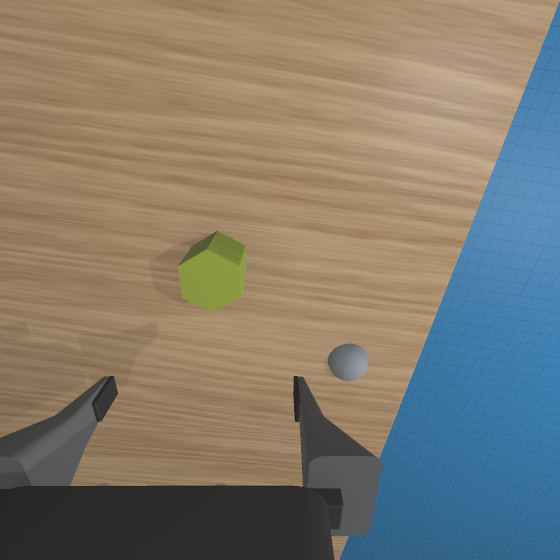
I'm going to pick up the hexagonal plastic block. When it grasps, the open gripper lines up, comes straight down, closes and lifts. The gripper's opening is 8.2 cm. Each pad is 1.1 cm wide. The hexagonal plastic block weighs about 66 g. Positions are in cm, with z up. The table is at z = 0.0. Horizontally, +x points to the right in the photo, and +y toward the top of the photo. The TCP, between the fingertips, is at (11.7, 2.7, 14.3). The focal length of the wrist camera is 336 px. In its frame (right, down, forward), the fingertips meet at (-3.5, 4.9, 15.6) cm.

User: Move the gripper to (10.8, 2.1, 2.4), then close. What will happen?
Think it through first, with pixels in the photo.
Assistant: Open fingertips: (171, 285) and (274, 285)
Their height above the table: 2.4 cm
Way in: clear.
The fingers overlap it by 2.0 cm from their tips.
Width at the pads: 4.4 cm
Once gripped, the pads press on it head-on.
Weight: about 66 g
Center of mass: (215, 270), 1.3 cm horizontally from the middle of where it's gripped
The pads can hold that.
Answer: It's held firmly, and lifts cleanly.

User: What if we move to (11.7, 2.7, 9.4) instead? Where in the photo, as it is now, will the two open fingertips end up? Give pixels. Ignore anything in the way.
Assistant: (152, 326) and (289, 326)

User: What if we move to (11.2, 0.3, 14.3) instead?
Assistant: (115, 422) and (281, 422)

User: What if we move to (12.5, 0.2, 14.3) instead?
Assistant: (142, 423) and (307, 423)

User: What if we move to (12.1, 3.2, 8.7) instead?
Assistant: (161, 313) and (295, 313)

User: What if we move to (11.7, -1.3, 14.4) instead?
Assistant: (130, 446) and (291, 446)

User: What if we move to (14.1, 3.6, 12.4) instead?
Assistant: (177, 344) and (339, 344)

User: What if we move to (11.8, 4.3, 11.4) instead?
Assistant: (136, 321) and (294, 321)

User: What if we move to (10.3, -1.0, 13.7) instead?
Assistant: (107, 431) and (264, 431)
